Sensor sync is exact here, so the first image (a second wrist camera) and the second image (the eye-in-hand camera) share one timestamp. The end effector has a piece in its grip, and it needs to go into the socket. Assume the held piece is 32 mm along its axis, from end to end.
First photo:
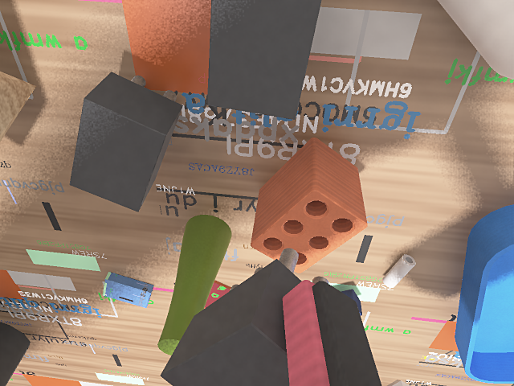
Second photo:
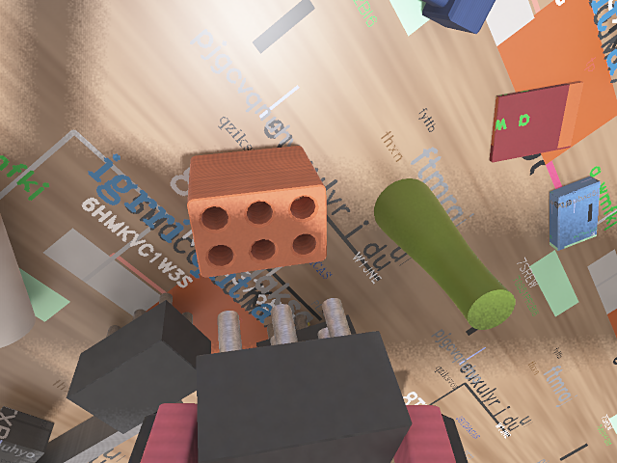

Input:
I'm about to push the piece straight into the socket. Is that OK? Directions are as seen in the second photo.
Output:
No. Swing the piece's rear end 14 degrees toward the viewer, pivoting on its leading end. Twist it 3 degrees anticlockwise, as seen from its rear end. Move the piece 10.4 mm toward the viewer. Then push it straight in.
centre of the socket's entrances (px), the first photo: [306, 236]
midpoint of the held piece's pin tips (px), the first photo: [277, 286]
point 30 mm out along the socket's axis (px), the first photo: [305, 310]
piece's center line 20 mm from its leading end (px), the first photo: [257, 342]
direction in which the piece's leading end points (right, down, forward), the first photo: [0.30, -0.49, 0.82]
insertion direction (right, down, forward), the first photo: [0.11, -0.64, 0.76]
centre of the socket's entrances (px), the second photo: [261, 233]
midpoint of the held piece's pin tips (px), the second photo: [280, 325]
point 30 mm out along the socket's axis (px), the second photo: [276, 301]
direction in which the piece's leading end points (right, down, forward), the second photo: [-0.19, -0.69, 0.69]
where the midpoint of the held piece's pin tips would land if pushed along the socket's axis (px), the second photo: [267, 263]
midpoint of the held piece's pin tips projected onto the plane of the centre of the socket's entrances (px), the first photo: [282, 223]
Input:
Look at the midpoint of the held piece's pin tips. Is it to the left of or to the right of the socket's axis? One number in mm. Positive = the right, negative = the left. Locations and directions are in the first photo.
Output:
-8.6
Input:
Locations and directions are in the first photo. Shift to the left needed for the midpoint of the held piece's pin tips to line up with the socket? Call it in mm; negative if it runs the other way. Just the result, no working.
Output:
-8.6
